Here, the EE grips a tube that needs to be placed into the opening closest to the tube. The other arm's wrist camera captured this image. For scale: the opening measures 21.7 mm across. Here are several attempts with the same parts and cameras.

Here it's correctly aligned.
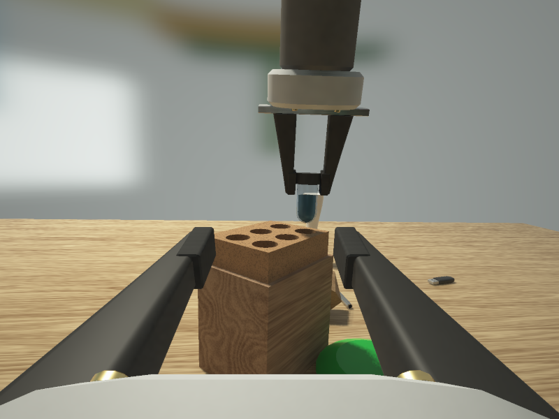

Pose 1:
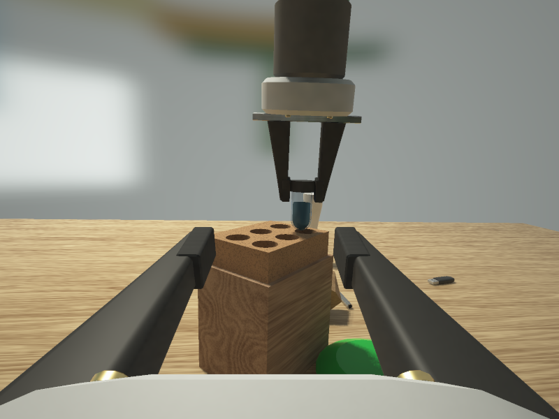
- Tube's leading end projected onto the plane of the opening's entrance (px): [300, 231]
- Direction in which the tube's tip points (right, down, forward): [-0.03, 0.99, 0.16]

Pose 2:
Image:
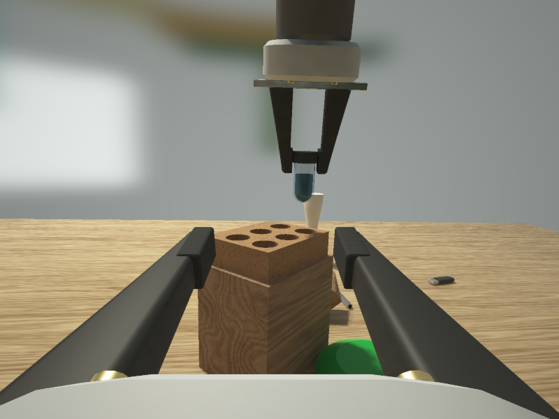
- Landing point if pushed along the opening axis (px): [301, 231]
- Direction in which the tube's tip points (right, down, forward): [-0.03, 0.97, 0.24]

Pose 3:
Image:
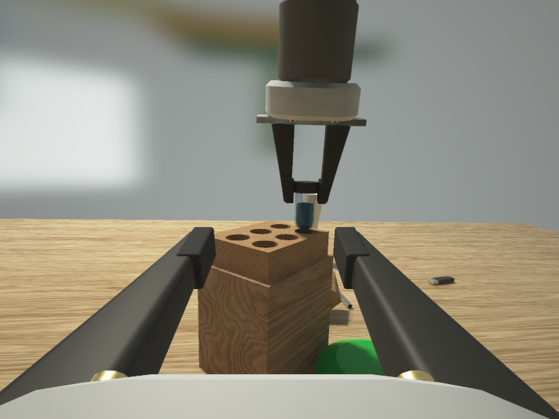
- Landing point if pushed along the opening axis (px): [304, 230]
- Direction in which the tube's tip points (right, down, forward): [-0.03, 0.99, 0.16]

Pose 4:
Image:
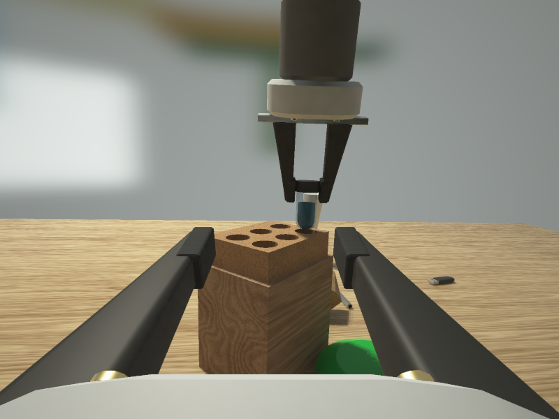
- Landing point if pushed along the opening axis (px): [305, 231]
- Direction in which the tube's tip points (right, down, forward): [-0.03, 0.99, 0.16]

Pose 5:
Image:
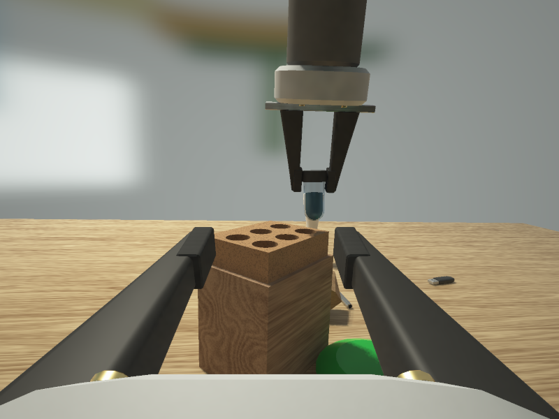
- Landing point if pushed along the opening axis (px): [313, 231]
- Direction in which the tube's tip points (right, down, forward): [0.02, 0.99, 0.16]

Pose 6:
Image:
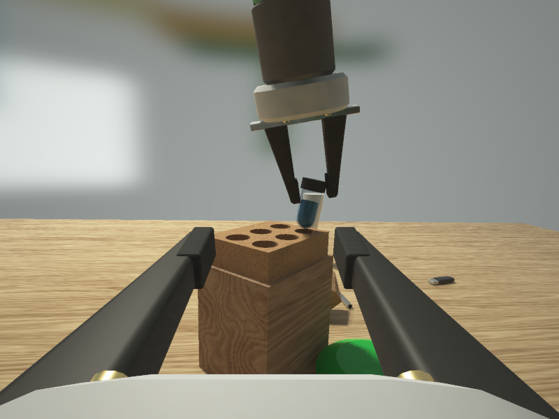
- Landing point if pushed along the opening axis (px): [303, 231]
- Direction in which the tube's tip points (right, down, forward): [-0.21, 0.97, 0.16]

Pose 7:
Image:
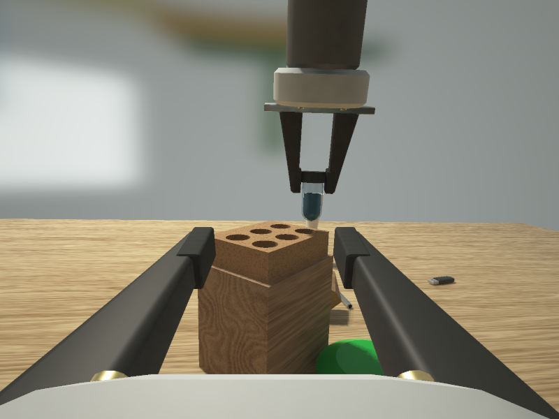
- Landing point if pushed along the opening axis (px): [310, 231]
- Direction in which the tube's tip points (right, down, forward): [-0.03, 0.99, 0.16]
